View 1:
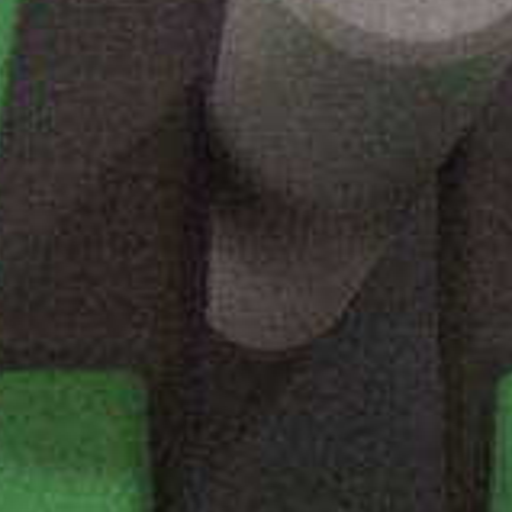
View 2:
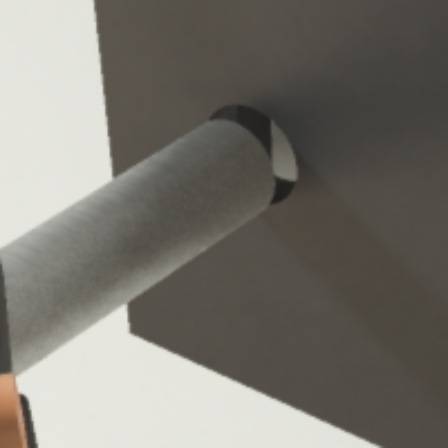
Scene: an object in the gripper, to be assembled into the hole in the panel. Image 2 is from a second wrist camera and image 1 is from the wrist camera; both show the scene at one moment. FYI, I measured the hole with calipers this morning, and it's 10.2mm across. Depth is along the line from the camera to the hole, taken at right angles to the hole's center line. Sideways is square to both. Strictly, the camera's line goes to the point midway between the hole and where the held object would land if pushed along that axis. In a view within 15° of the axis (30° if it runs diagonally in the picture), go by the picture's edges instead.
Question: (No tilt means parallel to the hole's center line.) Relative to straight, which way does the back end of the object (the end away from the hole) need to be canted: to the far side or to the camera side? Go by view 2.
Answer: Far side
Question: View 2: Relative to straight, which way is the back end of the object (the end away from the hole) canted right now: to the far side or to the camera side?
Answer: Camera side
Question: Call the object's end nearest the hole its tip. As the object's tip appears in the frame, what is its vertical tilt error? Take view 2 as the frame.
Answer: Tip tilted down
